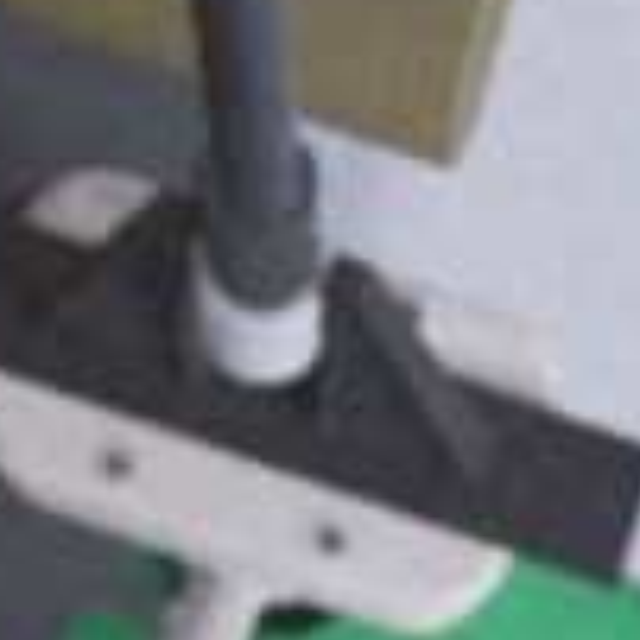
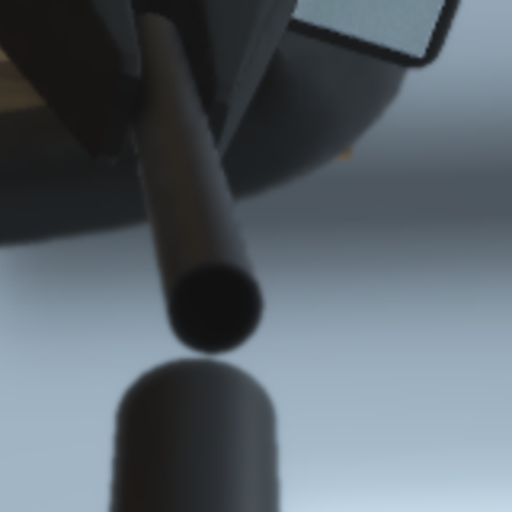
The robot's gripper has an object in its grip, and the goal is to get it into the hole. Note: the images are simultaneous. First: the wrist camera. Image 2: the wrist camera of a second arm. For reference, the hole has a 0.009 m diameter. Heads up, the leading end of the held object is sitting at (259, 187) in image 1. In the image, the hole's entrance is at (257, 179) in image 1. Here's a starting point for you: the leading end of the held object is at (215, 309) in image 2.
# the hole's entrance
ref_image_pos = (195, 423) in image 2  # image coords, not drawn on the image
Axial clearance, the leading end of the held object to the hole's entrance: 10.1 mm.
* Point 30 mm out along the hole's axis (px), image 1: (254, 74)
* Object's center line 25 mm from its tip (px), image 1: (242, 41)
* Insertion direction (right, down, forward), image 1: [-0.07, 0.03, 1.00]
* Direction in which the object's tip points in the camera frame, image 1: [-0.02, 0.21, 0.98]
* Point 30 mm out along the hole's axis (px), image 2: (198, 213)
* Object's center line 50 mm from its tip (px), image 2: (164, 107)
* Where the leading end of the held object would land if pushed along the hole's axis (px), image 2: (215, 386)
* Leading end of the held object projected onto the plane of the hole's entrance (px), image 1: (260, 217)
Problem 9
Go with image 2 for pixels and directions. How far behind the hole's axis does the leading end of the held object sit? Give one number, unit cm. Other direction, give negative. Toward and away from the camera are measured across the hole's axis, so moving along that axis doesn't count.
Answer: -0.33
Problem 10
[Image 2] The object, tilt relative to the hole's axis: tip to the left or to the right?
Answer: Right
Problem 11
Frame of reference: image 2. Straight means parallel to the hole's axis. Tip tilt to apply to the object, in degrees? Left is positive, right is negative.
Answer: +6°
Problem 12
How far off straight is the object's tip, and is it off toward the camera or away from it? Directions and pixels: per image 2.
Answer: 9°, toward the camera
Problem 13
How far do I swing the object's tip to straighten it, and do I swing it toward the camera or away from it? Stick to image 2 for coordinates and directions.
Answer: 9°, away from the camera
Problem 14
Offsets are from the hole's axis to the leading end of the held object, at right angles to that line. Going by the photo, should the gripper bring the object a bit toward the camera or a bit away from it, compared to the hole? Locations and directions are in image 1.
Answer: A bit away from the camera, 3.6 mm.
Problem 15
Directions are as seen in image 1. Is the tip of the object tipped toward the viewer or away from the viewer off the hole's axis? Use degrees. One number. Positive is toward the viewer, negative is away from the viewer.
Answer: 11
